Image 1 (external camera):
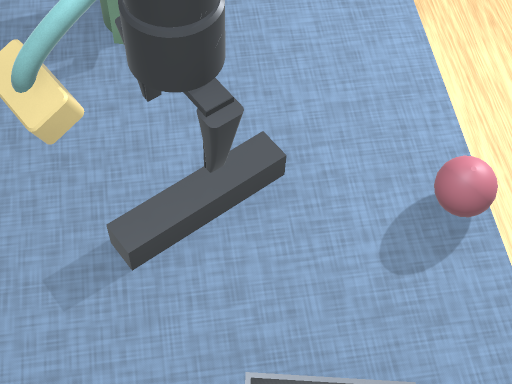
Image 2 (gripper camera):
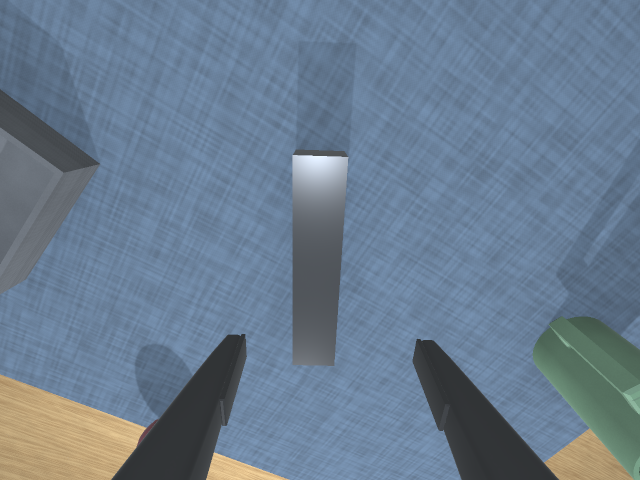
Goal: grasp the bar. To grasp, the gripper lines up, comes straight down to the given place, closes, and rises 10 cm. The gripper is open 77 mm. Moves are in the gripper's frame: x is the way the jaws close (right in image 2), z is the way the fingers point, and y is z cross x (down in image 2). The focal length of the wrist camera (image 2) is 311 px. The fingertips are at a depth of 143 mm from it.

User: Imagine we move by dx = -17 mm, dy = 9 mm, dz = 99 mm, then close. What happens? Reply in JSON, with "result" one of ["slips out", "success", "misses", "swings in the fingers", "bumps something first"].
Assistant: {"result": "success"}

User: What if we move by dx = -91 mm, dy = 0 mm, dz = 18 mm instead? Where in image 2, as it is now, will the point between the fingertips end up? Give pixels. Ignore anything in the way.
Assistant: (149, 317)

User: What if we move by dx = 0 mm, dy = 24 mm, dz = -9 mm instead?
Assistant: (328, 401)

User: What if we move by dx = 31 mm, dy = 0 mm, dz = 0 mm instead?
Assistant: (398, 349)

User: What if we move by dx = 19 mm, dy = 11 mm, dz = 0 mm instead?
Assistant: (368, 367)

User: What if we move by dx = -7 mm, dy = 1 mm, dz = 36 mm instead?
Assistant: (316, 304)

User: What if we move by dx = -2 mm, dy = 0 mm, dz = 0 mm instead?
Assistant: (327, 347)

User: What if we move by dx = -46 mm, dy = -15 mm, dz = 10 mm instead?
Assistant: (234, 303)
